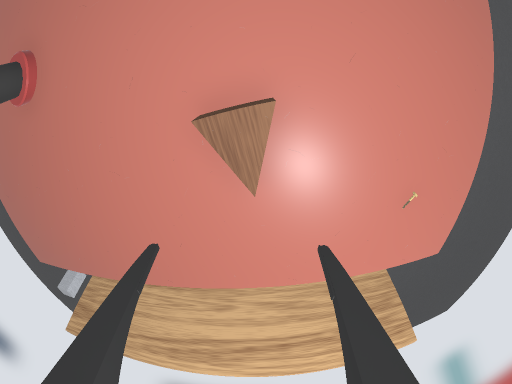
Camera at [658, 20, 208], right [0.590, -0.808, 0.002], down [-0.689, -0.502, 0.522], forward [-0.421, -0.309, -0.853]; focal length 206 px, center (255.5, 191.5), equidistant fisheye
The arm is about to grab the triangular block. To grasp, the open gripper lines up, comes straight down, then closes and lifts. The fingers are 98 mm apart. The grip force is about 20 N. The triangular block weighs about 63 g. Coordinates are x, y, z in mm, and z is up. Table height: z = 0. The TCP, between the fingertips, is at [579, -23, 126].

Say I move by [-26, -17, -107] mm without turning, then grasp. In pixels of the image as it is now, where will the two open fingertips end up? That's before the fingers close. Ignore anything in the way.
[199, 196] and [288, 195]

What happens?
The fingers miss it, and close on air.

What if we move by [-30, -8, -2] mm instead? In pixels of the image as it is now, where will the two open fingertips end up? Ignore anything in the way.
[158, 269] and [293, 274]

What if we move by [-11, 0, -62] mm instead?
[179, 201] and [291, 201]
